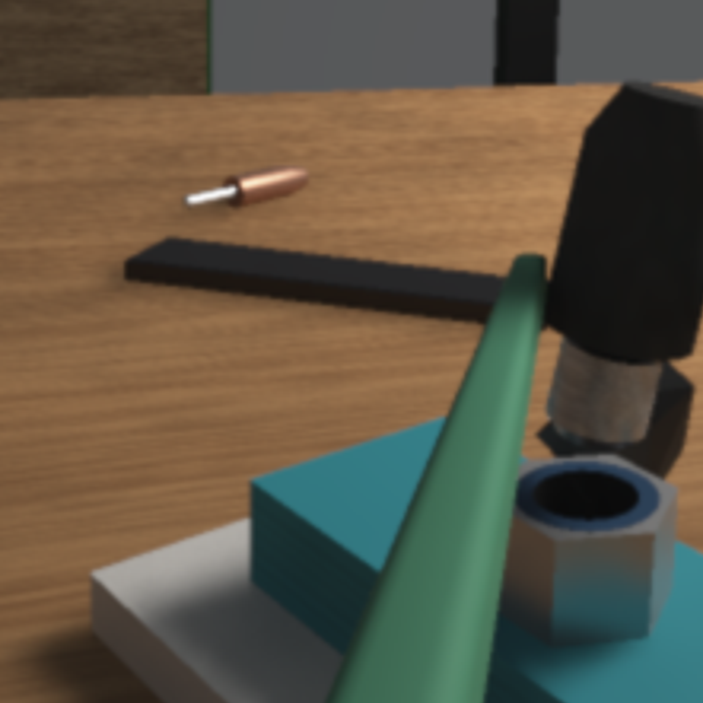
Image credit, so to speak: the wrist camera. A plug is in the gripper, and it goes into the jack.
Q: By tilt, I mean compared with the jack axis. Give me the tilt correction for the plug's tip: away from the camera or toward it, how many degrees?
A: Away from the camera, 4°
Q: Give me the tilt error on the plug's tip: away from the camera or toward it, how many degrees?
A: Toward the camera, 4°
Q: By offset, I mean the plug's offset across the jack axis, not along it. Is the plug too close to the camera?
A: No.
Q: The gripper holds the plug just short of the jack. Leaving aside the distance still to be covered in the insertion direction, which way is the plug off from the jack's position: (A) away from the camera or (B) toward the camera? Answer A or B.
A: A
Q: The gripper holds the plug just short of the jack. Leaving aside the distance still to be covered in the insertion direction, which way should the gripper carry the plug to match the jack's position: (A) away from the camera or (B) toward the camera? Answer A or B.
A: B
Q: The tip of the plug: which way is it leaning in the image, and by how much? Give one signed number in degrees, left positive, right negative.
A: 11°
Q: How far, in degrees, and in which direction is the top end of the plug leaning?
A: 11° to the right
